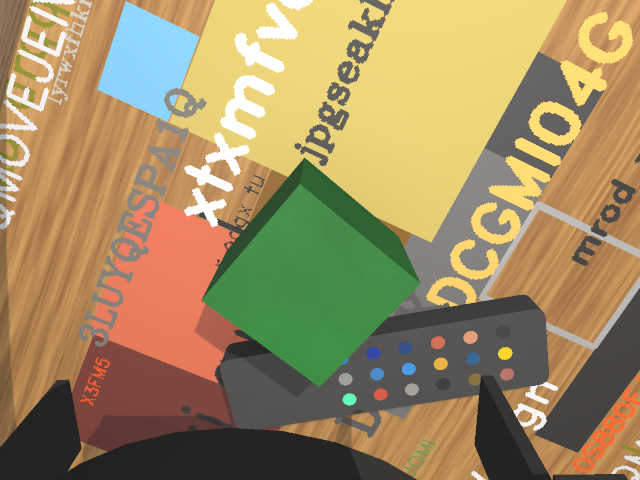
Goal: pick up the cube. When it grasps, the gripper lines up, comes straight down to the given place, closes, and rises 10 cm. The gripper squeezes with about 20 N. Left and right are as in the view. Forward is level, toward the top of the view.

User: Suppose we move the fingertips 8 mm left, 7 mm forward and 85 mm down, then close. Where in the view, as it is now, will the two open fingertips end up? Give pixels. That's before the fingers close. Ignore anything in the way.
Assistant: [143, 273] and [401, 271]

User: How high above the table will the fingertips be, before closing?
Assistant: 41 mm

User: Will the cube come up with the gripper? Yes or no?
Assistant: No

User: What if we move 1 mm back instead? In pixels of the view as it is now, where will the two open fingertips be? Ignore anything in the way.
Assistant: [77, 415] and [476, 411]

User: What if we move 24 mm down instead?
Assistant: [109, 366] and [455, 363]

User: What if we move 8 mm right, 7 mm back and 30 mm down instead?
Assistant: [144, 374] and [474, 371]

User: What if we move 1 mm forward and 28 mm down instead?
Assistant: [114, 357] and [452, 354]
